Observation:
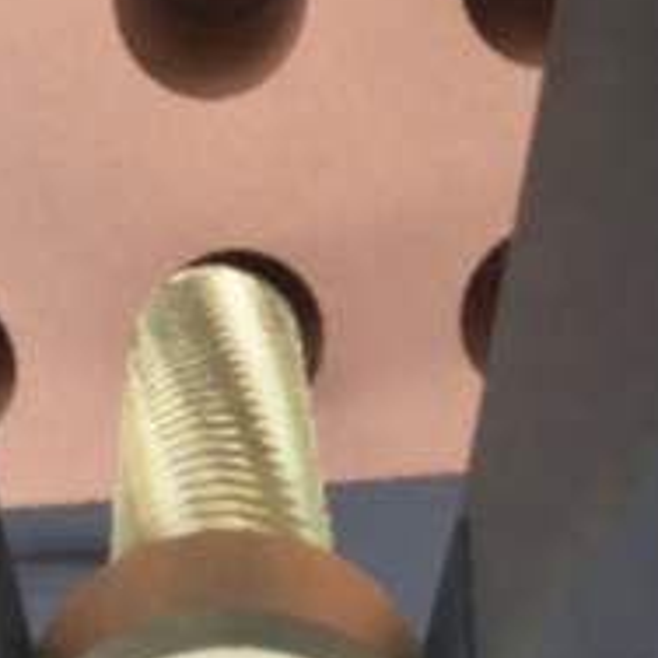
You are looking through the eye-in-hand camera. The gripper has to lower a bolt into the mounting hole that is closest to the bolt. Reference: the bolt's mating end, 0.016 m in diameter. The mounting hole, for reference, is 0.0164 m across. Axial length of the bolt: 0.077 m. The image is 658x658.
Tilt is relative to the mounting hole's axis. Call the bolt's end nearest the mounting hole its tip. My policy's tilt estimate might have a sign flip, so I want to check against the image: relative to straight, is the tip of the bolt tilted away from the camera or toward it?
The tip is tilted toward the camera.
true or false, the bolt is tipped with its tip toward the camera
true
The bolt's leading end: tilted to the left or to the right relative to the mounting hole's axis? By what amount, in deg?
1 deg left
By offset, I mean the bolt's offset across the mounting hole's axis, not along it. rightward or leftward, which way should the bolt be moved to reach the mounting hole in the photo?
rightward
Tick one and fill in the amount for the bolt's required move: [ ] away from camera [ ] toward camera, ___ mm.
Toward camera, 1 mm
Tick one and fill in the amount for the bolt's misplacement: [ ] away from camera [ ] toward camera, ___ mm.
Away from camera, 1 mm
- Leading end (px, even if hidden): [214, 349]
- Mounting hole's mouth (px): [236, 340]
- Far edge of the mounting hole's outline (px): [235, 426]
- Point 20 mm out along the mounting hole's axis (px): [237, 411]
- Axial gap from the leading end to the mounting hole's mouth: 0 mm
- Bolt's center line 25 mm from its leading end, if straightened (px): [211, 442]
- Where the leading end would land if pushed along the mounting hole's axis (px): [214, 347]
